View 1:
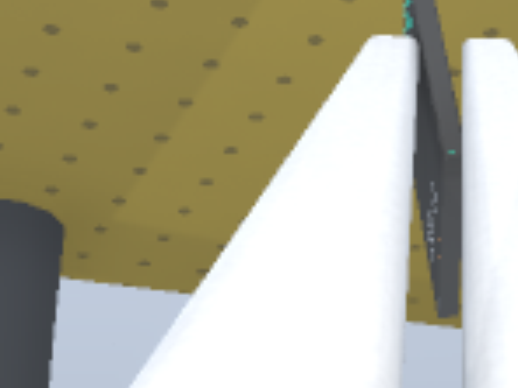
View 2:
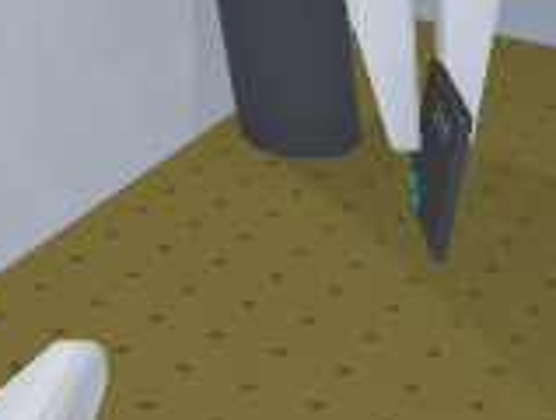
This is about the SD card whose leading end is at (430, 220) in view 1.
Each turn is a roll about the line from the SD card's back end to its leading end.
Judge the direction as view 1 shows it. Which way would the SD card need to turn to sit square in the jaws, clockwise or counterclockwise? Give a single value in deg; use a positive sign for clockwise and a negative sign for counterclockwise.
10

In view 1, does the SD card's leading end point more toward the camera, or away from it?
Away
